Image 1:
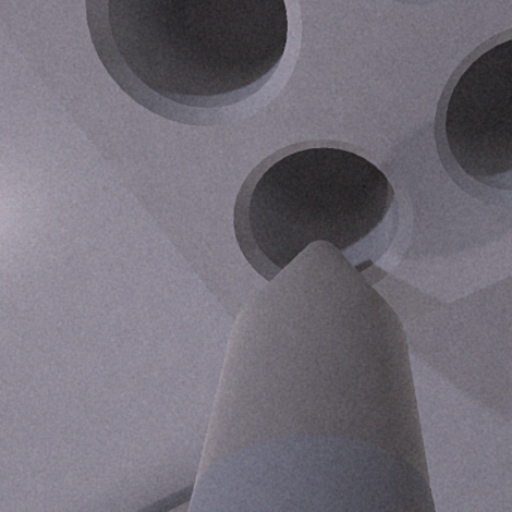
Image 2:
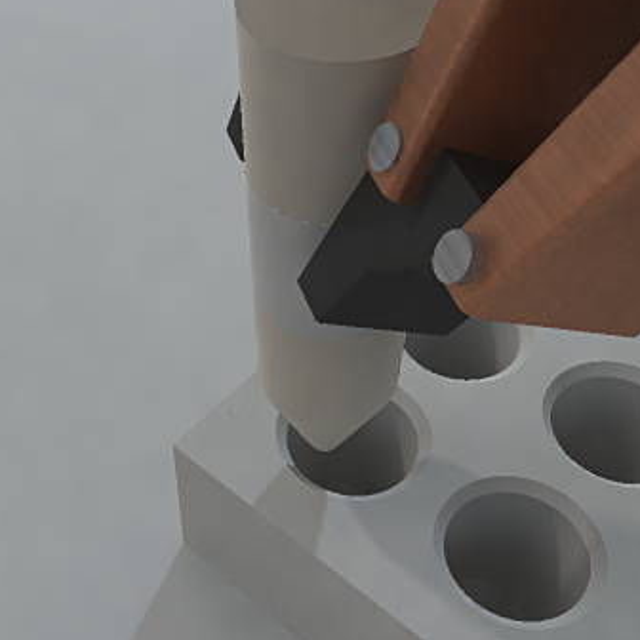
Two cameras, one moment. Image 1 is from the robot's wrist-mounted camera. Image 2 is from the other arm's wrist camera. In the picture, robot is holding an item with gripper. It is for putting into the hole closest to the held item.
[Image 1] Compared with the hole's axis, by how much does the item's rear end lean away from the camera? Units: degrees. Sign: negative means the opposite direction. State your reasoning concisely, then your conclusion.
Tip at (321, 254)
30 mm back along its center line: (315, 422)
If it were straight, that would be at (316, 409)
The difference has a component of 13.2 px away from the camera
At about 6.99 px/mm, that's 13.2 / 6.99 = 1.9 mm
Its rear end leans asin(1.9 / 30) = 4° that way, so its tip points toward the camera
=> 4
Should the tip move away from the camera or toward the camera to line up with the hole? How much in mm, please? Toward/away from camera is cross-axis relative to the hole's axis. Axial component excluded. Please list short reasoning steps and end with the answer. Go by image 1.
Image 1: tip at (321, 254), hole at (324, 224)
Image 2: tip at (324, 438), hole at (353, 433)
Let g be the gap along the axis, d the offset away from image 1's camera, and s the offset to the right in image 1
s ≈ -0.3 mm
In image 1 it looks 4.7 mm out along the axis: 0.48 g + 0.88 d = 4.7
In image 2 it looks -1.8 mm out along the axis: 0.58 g - 0.41 d - 0.7 s = -1.8
Solving: g = 0.2 mm, d = 5.2 mm
=> 5.2 mm toward
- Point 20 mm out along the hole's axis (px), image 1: (321, 306)
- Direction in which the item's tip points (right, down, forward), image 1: [-0.03, -0.47, 0.88]
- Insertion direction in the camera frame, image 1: [-0.03, -0.41, 0.91]
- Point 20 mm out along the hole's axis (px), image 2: (367, 360)
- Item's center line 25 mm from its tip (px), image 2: (329, 346)
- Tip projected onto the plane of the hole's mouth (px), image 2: (324, 439)
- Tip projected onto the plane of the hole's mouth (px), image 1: (321, 253)
